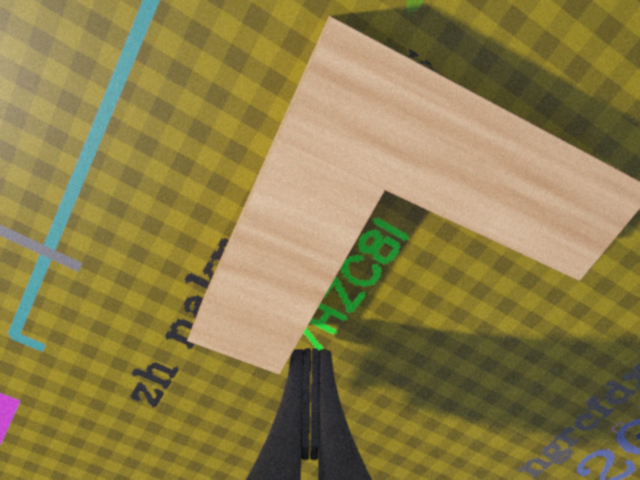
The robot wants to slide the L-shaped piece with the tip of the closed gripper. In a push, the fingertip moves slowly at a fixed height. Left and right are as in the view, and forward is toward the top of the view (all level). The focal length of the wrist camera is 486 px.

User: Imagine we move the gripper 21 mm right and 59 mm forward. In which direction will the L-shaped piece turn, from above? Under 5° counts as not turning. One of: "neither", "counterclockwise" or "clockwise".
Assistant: neither

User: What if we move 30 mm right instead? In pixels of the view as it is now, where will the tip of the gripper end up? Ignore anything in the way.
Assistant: (415, 355)

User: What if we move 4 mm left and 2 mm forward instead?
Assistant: (298, 350)

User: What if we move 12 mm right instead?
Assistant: (352, 355)
